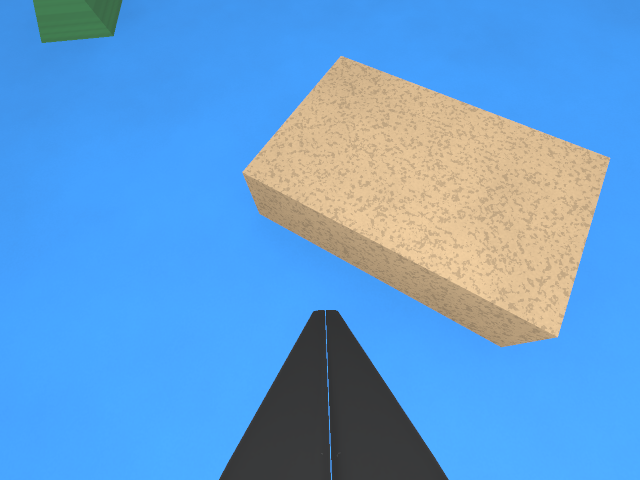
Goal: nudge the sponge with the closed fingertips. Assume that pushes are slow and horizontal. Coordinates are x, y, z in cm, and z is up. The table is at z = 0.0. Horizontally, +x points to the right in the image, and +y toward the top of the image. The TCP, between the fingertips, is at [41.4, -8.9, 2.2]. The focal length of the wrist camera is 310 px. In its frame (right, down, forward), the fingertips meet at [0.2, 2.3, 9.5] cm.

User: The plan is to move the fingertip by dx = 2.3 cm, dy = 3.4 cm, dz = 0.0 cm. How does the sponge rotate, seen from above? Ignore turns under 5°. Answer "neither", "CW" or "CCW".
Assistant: neither
